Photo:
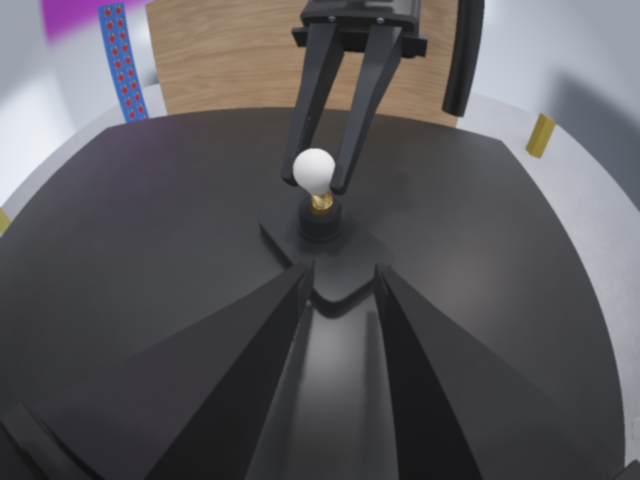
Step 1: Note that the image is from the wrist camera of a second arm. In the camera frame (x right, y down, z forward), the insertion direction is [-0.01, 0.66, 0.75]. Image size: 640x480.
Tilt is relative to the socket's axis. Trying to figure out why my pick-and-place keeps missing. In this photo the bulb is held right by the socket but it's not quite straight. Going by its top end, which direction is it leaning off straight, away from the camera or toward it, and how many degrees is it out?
Toward the camera, 5°
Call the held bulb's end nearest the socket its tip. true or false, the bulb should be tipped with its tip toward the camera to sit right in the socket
true
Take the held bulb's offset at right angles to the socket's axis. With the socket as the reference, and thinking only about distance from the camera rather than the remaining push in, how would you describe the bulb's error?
Further from the camera than the target
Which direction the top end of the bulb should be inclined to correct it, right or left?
It should be inclined to the right.
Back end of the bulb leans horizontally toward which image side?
Left
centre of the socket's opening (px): [320, 207]
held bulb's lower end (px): [322, 203]
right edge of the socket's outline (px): [331, 207]
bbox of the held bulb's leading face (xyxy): [313, 196, 332, 209]
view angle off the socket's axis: 49°
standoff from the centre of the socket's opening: 2 mm
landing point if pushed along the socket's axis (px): [322, 206]
